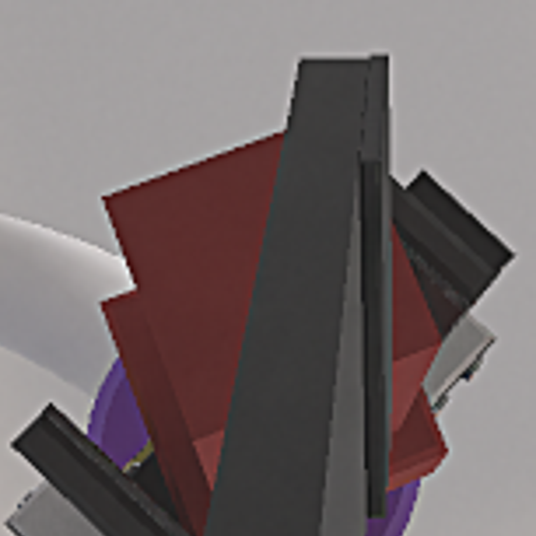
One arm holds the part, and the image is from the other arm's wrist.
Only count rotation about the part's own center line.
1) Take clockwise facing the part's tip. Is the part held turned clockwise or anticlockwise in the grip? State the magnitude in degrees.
Clockwise, 25.2°
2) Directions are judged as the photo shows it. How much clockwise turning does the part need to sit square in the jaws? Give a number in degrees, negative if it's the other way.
-25.2
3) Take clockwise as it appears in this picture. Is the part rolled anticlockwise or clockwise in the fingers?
Clockwise
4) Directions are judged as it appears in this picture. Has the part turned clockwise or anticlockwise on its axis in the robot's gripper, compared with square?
Clockwise
